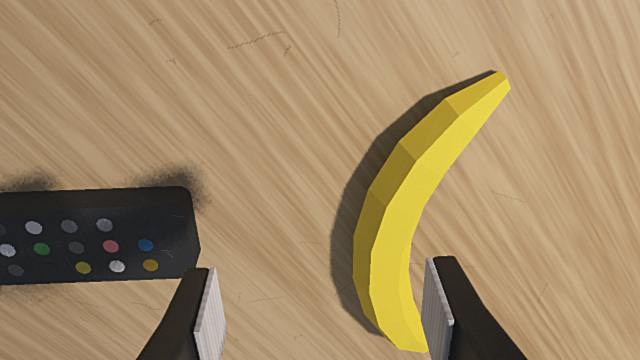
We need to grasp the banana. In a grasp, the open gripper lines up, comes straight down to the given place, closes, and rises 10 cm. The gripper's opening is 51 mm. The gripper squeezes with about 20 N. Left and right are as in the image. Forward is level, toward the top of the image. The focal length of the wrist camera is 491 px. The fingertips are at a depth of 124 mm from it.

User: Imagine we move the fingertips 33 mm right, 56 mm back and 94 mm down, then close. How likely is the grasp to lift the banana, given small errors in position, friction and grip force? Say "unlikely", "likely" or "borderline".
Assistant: borderline
